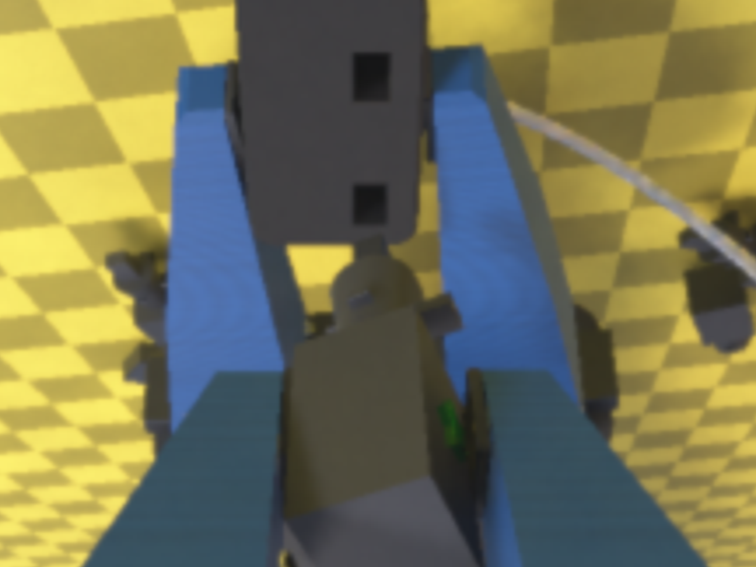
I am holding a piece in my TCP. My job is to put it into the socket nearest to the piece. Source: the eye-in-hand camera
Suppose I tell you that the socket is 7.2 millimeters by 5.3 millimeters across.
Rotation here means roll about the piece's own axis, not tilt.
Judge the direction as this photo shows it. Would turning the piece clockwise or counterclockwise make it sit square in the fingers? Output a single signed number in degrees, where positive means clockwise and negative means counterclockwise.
23

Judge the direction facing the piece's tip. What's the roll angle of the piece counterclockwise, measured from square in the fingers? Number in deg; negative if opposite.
-23

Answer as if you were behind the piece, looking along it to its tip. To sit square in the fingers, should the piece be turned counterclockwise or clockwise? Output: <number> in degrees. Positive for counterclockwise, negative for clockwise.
-23

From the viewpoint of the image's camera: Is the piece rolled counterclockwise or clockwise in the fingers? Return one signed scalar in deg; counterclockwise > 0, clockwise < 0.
23
